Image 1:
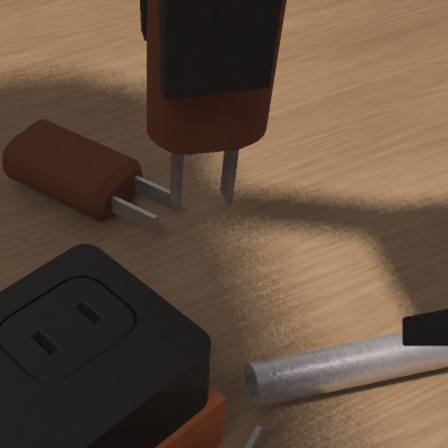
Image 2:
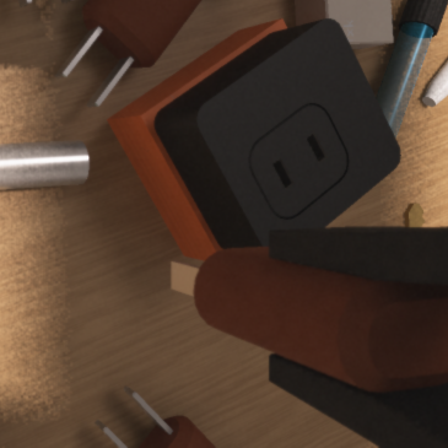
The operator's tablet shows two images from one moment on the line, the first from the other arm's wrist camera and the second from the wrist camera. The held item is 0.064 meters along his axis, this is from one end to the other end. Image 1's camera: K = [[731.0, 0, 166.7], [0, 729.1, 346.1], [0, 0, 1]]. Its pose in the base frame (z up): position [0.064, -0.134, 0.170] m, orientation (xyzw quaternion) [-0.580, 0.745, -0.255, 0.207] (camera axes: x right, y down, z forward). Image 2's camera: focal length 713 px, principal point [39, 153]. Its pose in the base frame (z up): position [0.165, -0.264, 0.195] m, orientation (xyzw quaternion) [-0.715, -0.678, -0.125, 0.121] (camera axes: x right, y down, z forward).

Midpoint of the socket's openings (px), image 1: [66, 326]
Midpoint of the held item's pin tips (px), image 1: [200, 200]
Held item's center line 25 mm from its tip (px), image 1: [207, 111]
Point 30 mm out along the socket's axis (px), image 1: [47, 227]
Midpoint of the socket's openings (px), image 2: [300, 160]
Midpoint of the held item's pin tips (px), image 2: [198, 273]
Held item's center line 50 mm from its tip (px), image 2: [355, 317]
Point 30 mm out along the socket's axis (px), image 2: [393, 161]
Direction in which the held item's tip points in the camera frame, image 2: [-0.31, 0.01, 0.95]
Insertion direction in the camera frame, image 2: [-0.34, 0.00, 0.94]
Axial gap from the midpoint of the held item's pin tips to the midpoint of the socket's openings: 9 mm
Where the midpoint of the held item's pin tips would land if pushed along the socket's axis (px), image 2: [177, 267]
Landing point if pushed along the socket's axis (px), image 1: [199, 227]
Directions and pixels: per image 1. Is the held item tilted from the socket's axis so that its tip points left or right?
Left
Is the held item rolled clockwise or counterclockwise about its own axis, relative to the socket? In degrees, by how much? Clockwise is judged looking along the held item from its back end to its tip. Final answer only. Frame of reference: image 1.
Clockwise, 32°
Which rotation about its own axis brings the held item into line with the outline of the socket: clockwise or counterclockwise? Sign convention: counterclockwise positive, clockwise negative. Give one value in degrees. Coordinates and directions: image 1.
32
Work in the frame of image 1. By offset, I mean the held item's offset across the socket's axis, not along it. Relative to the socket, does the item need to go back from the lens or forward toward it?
Forward toward the lens, 30 mm.
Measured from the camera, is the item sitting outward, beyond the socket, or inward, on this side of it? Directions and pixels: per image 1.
Outward
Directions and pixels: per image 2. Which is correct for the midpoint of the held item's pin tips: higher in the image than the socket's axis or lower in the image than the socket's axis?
Lower
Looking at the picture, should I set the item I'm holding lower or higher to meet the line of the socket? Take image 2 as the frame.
higher
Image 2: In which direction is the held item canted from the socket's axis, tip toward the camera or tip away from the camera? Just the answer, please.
Away
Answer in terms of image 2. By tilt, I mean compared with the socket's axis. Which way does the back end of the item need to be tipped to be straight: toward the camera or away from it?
The back end needs to be tipped away from the camera.
